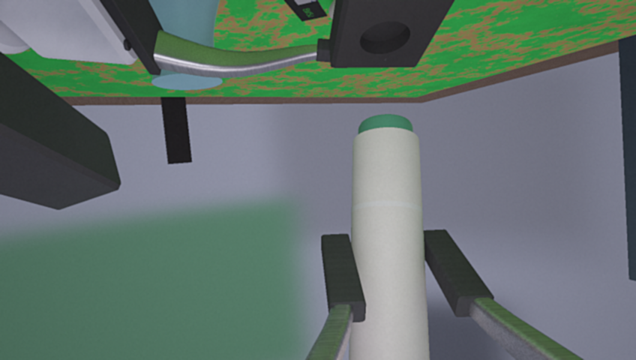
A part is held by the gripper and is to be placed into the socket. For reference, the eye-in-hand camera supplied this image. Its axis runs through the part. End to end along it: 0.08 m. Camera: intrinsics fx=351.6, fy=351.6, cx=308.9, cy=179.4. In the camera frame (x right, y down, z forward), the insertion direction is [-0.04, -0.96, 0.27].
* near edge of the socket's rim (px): (383, 22)
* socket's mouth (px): (384, 38)
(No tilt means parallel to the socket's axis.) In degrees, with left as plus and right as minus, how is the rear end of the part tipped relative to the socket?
+4.8°
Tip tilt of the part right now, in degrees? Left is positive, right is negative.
-4.8°
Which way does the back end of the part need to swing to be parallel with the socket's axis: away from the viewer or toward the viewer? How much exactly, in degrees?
away, 4.3°
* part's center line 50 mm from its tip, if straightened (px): (400, 262)
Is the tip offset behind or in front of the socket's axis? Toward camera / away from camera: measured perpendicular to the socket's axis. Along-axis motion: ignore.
in front
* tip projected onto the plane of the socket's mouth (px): (374, 36)
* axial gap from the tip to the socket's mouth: 40.0 mm
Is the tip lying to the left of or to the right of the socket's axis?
left
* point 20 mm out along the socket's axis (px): (389, 81)
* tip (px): (385, 126)
